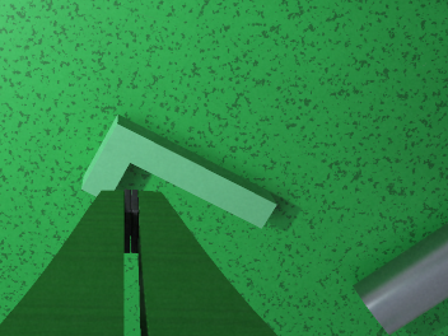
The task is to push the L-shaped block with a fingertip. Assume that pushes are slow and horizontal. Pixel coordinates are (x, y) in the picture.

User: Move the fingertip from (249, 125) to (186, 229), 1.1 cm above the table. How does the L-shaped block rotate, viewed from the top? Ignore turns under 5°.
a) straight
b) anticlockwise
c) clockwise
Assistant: c
